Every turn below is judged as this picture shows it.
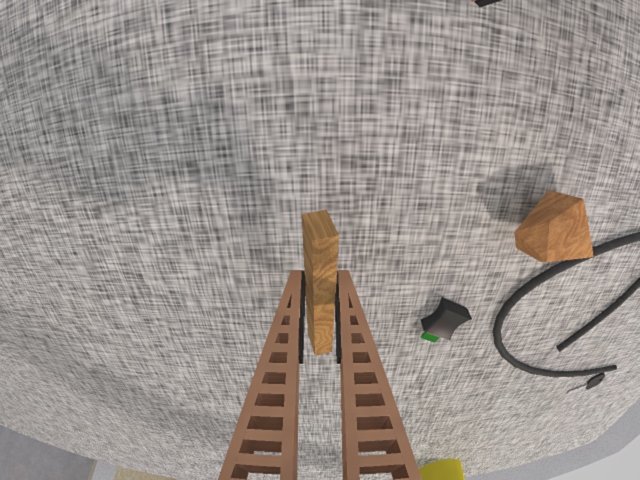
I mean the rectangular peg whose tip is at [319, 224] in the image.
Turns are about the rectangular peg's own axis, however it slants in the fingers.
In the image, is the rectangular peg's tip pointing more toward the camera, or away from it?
toward
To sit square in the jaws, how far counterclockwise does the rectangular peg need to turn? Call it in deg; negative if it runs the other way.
-17
